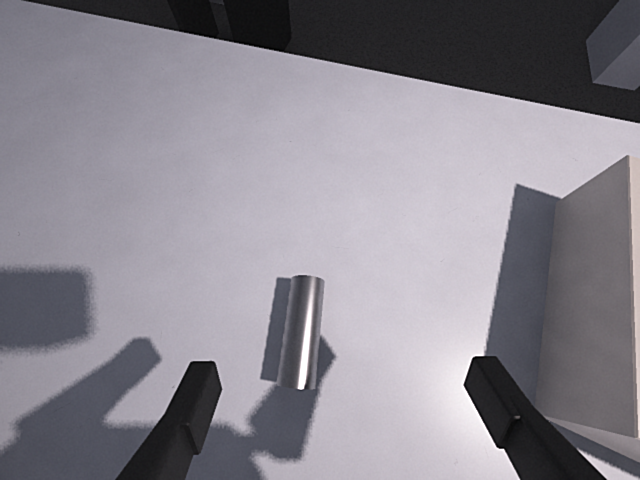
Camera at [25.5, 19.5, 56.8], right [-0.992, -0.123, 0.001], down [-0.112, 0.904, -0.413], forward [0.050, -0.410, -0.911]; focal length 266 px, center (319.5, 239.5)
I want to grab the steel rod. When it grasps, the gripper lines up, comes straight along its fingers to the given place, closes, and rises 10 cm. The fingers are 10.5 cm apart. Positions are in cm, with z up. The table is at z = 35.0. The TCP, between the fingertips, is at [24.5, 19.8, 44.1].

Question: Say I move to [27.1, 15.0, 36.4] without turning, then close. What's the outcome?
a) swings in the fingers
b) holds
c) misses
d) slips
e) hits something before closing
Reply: b
